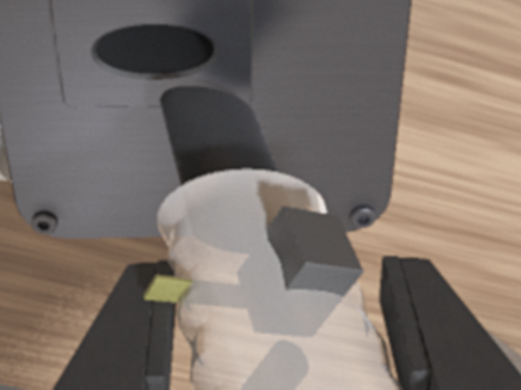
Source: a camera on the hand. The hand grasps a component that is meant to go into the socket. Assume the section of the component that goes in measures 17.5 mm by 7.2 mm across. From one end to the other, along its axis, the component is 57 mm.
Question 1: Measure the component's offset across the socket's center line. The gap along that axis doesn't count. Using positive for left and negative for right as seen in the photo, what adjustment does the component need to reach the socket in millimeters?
+9.4 mm
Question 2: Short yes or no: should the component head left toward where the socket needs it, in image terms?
Yes
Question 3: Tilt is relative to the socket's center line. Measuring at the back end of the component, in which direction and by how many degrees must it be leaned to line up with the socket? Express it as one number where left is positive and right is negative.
+14°
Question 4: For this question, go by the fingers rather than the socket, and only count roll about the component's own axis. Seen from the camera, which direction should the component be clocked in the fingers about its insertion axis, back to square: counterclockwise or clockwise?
counterclockwise
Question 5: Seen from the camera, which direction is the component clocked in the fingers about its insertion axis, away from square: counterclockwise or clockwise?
clockwise
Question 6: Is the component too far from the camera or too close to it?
Too far from the camera, by 5.1 mm.
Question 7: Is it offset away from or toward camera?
Away
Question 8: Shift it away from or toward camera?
Toward
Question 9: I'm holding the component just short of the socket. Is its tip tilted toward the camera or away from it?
Toward the camera.
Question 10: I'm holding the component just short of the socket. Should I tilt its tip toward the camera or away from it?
Away from the camera.
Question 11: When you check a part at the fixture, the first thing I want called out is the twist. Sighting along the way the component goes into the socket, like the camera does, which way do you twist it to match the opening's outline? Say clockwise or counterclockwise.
counterclockwise
